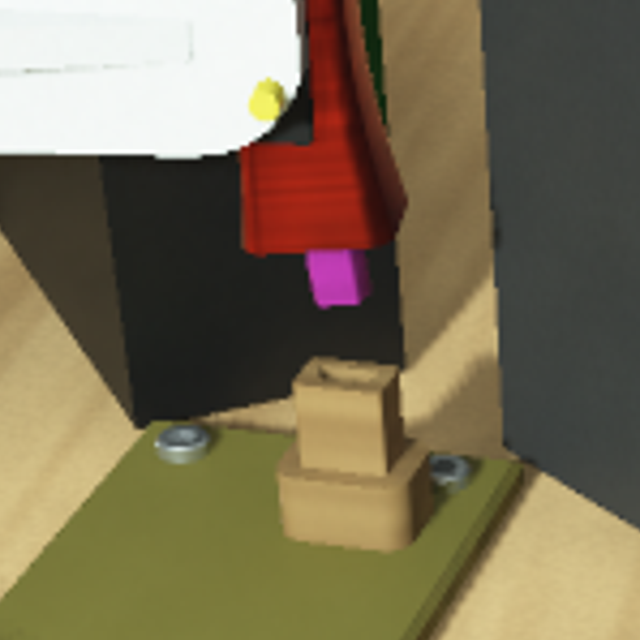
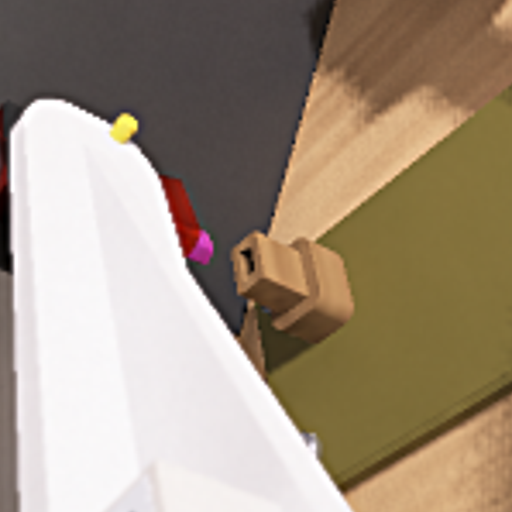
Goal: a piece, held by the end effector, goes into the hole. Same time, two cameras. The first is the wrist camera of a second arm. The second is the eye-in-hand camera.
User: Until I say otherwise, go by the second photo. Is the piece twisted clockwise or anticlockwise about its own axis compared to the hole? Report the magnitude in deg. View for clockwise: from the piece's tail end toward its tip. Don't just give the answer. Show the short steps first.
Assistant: Across its tip, its midline runs from (200, 253) to (211, 241)
Matched to the hole, that would run from (199, 251) to (211, 242)
So it's rolled about 10° anticlockwise
Answer: 10° anticlockwise
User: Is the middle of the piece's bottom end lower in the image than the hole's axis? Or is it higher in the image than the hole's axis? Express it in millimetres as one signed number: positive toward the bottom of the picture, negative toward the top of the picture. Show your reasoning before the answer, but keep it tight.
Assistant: Tip at (205, 247), hole at (247, 262)
Gap along the axis ≈ 6.6 mm
Pushed straight in, it lands at (244, 265)
Its miss has a component of 3.1 px toward the bottom of the picture
Scale that way ≈ 7.64 px/mm
Offset = 3.1 / 7.64 = 0.4 mm
Answer: 0.4
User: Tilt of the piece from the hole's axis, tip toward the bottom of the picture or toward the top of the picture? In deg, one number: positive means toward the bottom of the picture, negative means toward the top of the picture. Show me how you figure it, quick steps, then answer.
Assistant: Tip at (205, 247)
10 mm back along its center line: (145, 222)
If it were straight, that would be at (143, 218)
The difference has a component of 2.5 px toward the bottom of the picture
At about 8.0 px/mm, that's 2.5 / 8.0 = 0.3 mm
Its tail end leans asin(0.3 / 10) = 2° that way, so its tip points toward the top of the picture
Answer: -2
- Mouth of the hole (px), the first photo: (346, 375)
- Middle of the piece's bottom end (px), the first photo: (340, 299)
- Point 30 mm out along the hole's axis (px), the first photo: (314, 19)
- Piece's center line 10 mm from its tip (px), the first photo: (319, 184)
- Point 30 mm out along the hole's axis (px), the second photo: (56, 175)
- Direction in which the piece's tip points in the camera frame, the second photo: [0.82, 0.37, 0.44]
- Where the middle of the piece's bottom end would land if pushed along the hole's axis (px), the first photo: (347, 372)
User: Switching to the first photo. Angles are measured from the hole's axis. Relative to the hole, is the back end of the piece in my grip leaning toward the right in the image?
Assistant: No
